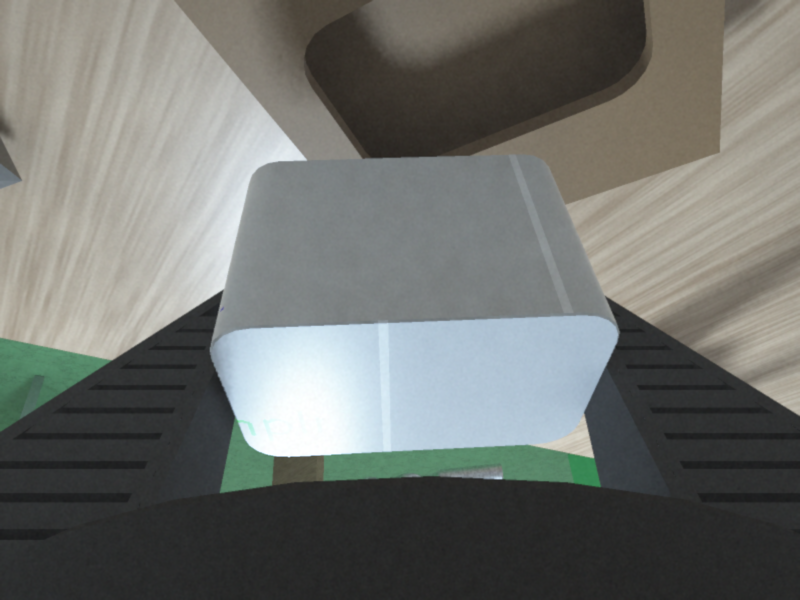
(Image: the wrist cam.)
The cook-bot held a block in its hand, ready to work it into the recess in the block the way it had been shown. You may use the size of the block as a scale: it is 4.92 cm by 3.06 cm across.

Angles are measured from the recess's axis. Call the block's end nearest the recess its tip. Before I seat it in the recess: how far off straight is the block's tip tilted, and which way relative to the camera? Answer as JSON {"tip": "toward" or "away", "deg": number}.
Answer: {"tip": "away", "deg": 10}

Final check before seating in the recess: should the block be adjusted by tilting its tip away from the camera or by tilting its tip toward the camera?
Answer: It should be adjusted by tilting its tip 10° toward the camera.

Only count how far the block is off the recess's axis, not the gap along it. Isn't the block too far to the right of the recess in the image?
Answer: No

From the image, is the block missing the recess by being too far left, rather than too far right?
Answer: Yes

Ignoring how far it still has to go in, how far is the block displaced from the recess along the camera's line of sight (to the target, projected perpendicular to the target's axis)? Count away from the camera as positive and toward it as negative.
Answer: +15.3 mm

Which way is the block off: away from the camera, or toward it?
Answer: away

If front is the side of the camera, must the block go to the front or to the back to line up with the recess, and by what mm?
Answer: To the front, 15.3 mm.

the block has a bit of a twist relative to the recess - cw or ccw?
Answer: cw

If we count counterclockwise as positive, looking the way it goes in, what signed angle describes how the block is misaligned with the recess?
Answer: -26°
